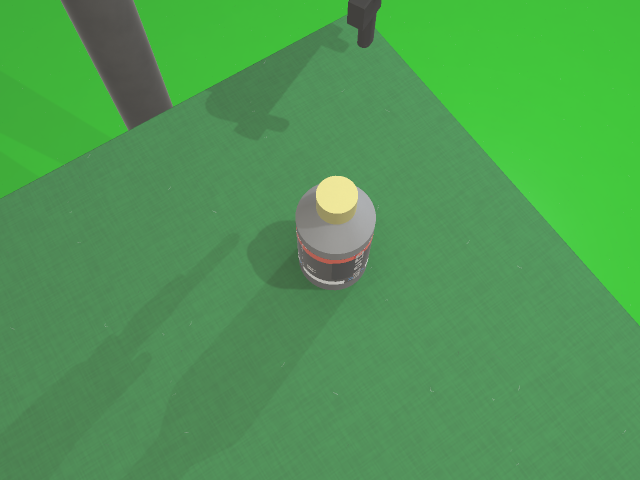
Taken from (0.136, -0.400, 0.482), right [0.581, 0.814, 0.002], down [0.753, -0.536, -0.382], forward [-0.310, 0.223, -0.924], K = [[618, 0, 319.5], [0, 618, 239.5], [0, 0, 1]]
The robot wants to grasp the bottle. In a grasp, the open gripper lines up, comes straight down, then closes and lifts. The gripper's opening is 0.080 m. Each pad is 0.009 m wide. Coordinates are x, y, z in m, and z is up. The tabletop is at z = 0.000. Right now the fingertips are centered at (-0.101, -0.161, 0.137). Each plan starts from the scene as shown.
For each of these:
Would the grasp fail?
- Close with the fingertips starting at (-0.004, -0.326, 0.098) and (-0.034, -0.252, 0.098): Yes.
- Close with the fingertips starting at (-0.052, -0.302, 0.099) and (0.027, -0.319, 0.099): Yes.
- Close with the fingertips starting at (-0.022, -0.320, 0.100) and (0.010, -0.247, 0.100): No.
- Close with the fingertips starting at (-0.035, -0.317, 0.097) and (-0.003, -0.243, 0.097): Yes.
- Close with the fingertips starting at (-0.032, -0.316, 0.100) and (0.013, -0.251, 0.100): No.
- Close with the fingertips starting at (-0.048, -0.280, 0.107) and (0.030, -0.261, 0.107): Yes.
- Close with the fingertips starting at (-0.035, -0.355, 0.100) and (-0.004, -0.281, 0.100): Yes.
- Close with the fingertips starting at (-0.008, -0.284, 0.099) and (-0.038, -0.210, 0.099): Yes.
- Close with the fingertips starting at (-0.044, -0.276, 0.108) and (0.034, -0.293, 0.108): No.
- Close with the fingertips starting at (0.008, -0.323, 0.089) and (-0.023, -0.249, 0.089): No.
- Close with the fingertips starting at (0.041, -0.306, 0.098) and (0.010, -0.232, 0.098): Yes.
